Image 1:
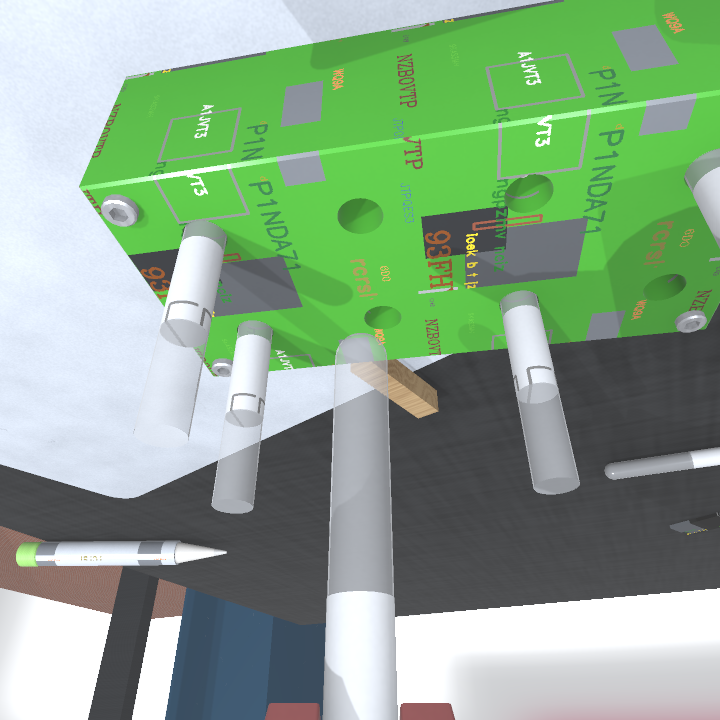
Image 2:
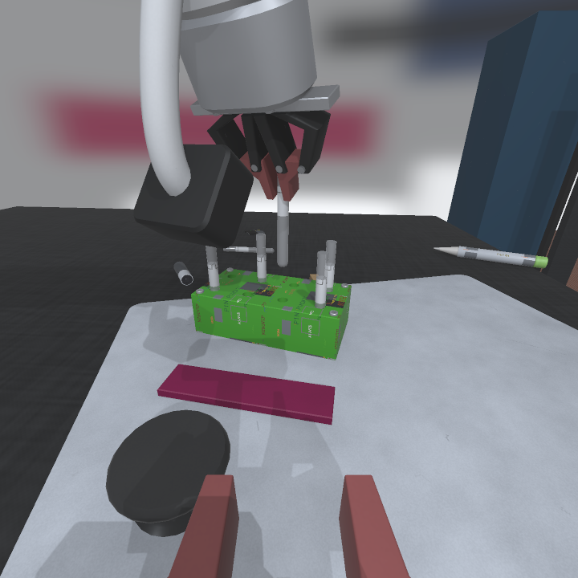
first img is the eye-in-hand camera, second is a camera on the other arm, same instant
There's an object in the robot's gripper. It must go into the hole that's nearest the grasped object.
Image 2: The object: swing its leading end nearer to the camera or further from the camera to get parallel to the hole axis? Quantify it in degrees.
0°
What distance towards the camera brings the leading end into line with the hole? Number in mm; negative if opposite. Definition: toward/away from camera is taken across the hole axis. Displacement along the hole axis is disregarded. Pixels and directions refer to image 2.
0
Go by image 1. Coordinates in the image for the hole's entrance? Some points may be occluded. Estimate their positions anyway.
(360, 216)
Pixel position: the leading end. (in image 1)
(361, 338)
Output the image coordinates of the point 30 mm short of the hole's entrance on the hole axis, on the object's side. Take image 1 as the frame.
(360, 342)
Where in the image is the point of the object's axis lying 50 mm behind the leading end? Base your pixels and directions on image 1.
(360, 690)
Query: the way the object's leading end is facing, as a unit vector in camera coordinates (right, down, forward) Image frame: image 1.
[0.00, -0.82, 0.57]
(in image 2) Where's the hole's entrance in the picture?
(282, 299)
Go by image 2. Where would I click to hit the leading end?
(282, 266)
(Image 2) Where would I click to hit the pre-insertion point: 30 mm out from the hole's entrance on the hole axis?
(282, 265)
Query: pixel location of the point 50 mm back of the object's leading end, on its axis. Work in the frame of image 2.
(283, 201)
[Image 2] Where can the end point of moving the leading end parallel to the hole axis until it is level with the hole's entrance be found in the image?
(282, 299)
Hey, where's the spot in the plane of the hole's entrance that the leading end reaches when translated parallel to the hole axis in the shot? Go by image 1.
(361, 217)
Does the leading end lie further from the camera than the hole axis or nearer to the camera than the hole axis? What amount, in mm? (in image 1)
0 mm
